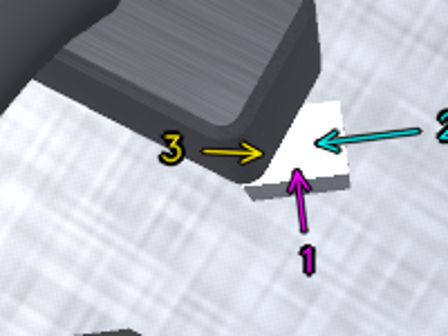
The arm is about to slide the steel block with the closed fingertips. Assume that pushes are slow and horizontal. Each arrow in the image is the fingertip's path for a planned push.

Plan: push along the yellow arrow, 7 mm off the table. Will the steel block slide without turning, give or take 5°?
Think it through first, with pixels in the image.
The push goes from (203, 151) to (260, 153).
In the image, it goes mostly right.
The center of mass is at (294, 152). Projected to the push's height, it's at (295, 157).
The push's line passes through the center of mass.
Pushing right, through the center of mass, slides it with almost no turn.
Answer: Yes.
